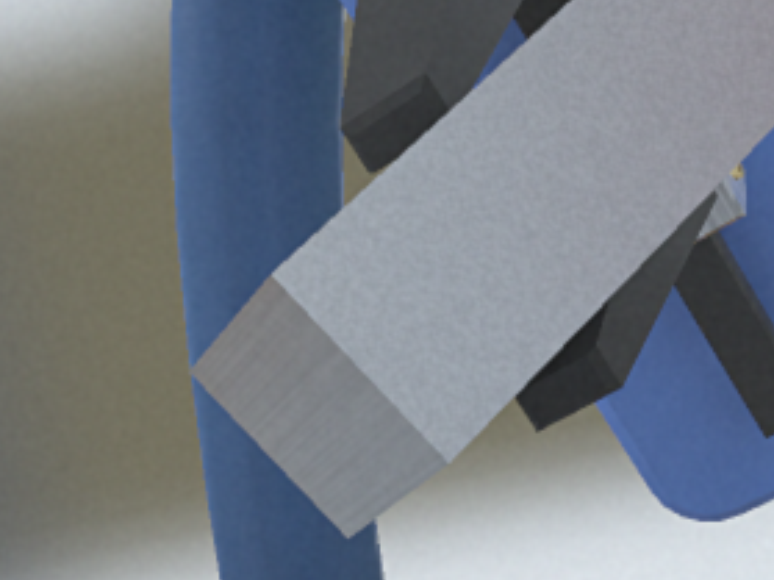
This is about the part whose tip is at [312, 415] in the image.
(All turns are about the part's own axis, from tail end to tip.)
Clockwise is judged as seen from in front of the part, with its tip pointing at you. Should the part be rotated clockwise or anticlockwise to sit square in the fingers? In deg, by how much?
16 degrees clockwise

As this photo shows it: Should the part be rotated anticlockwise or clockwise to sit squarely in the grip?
clockwise

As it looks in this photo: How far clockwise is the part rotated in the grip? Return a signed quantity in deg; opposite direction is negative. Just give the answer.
-16

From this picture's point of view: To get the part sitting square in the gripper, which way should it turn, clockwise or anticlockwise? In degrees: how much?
16 degrees clockwise
